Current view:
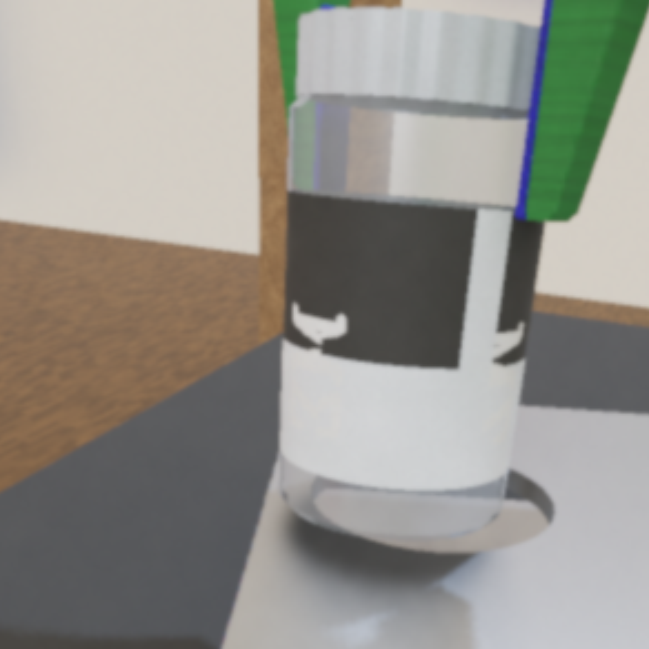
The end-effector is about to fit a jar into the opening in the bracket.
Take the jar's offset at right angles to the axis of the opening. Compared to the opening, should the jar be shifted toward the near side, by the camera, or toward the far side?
Toward the far side, 13 mm.

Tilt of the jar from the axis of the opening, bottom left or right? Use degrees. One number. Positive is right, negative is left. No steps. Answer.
0

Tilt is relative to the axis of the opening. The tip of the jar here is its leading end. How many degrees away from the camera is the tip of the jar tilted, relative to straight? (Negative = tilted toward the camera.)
-5°

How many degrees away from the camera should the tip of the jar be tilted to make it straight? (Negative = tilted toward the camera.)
5°

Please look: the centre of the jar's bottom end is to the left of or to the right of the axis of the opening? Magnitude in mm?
Left, 10 mm

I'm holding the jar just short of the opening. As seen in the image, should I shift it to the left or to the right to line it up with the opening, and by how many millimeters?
To the right, 10 mm

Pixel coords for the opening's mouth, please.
(432, 495)

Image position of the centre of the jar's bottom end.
(389, 502)

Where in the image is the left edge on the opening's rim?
(312, 484)

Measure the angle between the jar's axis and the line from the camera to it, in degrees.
71°

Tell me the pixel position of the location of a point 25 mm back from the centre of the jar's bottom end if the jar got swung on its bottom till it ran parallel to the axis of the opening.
(398, 396)
